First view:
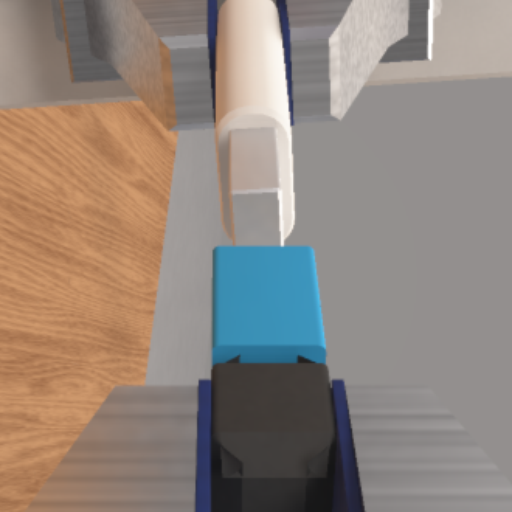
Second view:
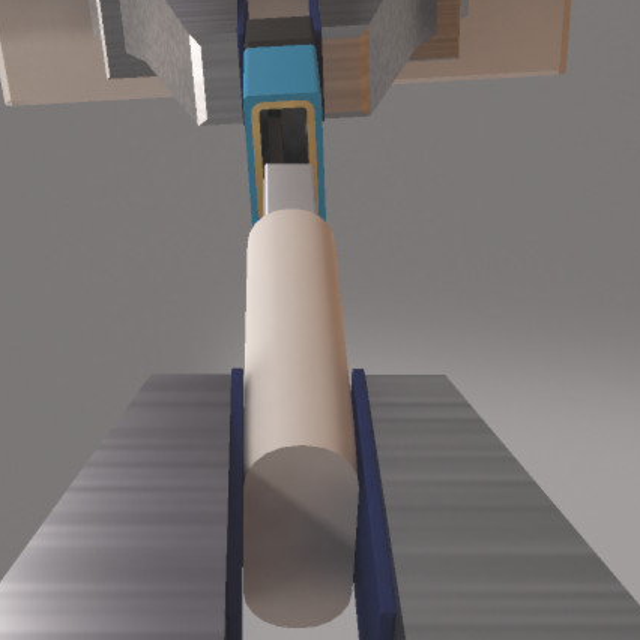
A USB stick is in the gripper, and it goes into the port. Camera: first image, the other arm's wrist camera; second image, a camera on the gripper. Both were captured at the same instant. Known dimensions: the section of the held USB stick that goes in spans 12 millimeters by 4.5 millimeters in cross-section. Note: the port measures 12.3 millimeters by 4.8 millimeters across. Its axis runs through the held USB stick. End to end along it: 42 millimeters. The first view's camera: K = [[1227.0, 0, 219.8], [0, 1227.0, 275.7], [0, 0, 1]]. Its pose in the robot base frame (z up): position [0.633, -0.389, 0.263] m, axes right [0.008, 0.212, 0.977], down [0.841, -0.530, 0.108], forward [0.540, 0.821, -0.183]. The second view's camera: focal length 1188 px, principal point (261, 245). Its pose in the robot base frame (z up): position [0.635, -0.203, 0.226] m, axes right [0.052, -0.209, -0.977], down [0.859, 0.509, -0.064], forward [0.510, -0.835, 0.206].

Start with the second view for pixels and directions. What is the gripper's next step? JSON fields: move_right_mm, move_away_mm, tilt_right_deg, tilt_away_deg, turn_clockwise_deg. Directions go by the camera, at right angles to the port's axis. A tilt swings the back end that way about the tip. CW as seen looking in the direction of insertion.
{"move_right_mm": 0.1, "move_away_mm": 0.0, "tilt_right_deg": 0, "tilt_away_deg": 1, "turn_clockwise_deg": -4}
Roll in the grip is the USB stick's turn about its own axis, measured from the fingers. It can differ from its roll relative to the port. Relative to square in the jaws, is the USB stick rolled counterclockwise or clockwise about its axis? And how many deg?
0.0 degrees
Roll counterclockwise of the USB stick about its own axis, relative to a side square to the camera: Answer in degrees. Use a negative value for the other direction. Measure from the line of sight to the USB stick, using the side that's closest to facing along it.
-3.0
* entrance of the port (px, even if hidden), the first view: (261, 327)
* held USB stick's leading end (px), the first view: (258, 249)
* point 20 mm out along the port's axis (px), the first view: (255, 204)
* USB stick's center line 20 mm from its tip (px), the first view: (254, 144)
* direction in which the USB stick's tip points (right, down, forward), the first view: [0.00, 0.55, -0.83]
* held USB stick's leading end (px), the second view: (287, 220)
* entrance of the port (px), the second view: (285, 163)
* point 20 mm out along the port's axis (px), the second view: (290, 265)
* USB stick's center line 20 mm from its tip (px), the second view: (292, 340)
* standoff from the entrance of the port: 11.9 mm
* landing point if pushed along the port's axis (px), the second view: (285, 163)
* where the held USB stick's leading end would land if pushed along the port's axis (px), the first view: (262, 327)
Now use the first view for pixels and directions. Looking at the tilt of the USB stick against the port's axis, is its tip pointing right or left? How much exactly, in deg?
0.3 degrees left
